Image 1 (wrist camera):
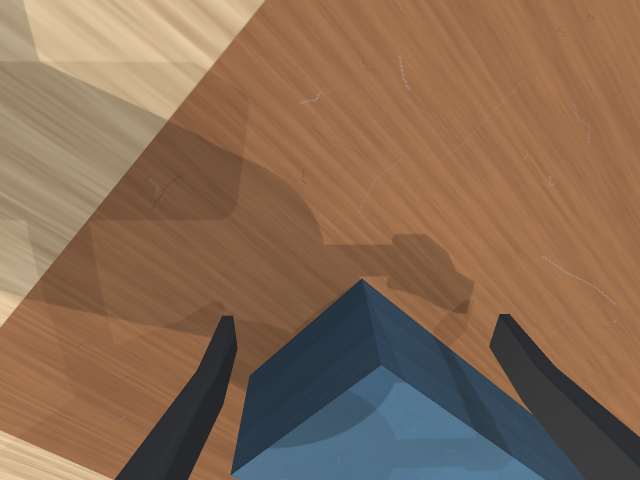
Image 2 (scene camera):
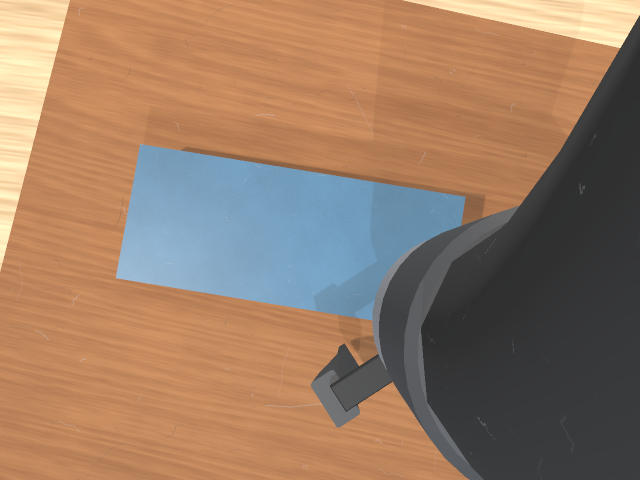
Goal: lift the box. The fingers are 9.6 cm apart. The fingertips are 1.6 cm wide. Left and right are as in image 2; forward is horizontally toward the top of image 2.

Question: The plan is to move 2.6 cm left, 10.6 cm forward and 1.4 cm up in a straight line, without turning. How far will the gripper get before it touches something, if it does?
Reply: About 1.9 cm
